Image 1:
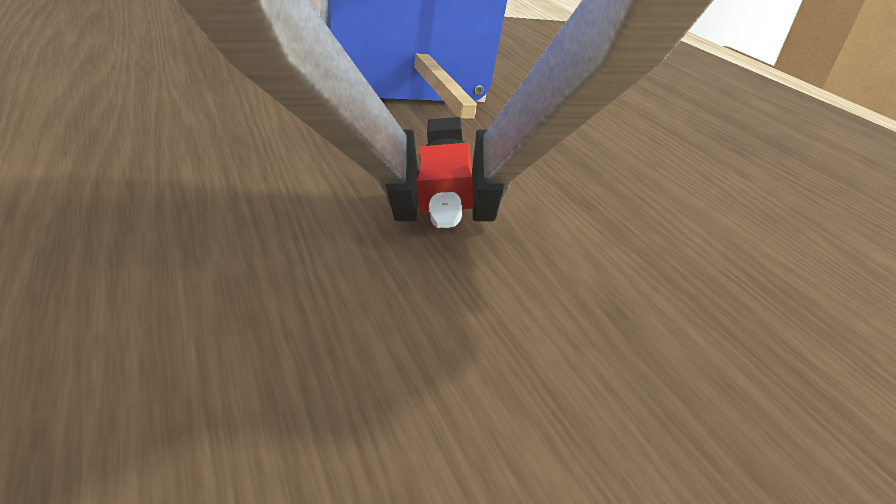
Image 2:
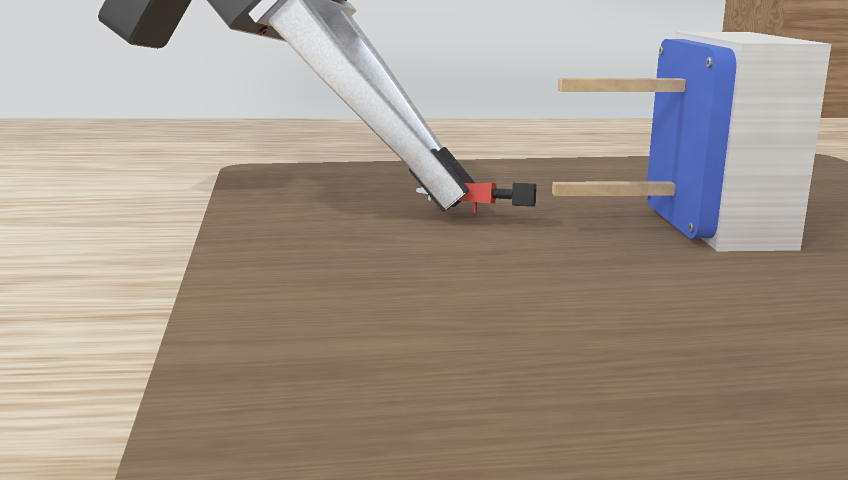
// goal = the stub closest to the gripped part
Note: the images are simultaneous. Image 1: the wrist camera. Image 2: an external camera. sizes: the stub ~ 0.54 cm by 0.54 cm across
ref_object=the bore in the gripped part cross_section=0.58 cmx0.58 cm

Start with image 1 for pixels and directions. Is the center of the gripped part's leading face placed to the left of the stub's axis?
yes
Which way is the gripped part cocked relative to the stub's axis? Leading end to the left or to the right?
right
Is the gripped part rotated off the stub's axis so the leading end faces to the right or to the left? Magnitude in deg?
18° right
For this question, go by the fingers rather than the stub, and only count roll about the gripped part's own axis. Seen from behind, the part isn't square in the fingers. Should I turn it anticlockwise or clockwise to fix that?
clockwise
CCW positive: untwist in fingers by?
-5°
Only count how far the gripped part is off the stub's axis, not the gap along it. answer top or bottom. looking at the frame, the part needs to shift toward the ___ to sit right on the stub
top
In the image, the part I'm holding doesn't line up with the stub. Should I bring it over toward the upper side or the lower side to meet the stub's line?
upper
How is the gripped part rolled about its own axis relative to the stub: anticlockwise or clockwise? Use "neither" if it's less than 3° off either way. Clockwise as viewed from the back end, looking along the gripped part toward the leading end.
anticlockwise
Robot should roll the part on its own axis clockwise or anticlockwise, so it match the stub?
clockwise
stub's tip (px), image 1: (468, 111)
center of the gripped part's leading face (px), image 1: (445, 133)
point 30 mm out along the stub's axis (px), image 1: (503, 149)
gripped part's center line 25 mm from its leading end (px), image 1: (445, 167)
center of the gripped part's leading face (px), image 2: (534, 195)
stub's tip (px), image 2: (553, 189)
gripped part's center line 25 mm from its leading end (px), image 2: (481, 192)
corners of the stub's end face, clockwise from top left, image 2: (552, 183), (554, 185), (553, 194), (551, 192)
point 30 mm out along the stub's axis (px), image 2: (487, 189)
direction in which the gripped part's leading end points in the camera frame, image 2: [0.97, 0.05, -0.24]
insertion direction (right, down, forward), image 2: [1.00, -0.01, 0.07]
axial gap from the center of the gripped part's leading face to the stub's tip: 6.2 mm
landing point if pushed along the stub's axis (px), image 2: (548, 194)
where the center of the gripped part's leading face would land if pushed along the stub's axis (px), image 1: (439, 125)
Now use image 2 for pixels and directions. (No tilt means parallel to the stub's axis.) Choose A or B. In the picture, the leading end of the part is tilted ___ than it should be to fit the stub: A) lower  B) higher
A
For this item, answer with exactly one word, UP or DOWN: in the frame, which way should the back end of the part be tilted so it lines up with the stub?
DOWN
